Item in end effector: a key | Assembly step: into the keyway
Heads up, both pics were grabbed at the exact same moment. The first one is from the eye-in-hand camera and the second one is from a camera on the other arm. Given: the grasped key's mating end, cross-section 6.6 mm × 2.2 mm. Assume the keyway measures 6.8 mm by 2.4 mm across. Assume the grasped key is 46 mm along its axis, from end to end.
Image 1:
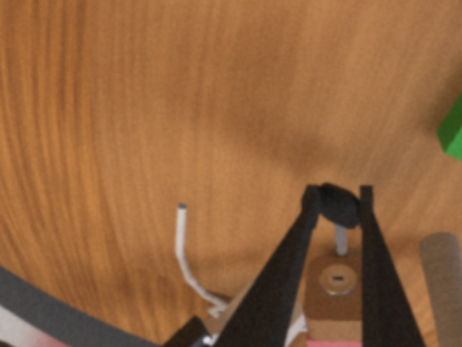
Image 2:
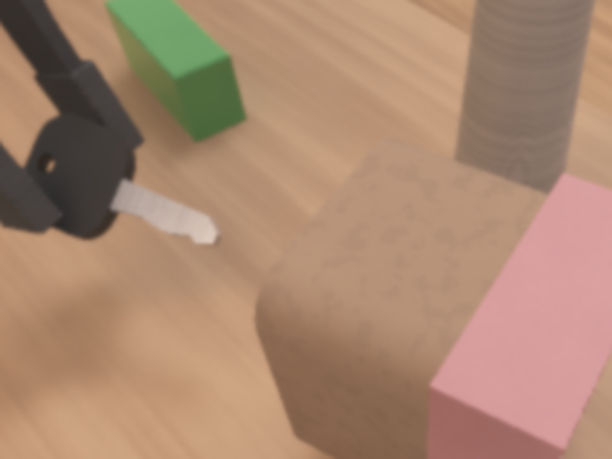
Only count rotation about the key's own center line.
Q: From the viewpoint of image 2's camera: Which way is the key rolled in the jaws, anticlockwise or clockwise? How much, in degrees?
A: 29.5° anticlockwise

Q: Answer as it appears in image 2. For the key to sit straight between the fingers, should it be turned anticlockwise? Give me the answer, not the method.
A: no
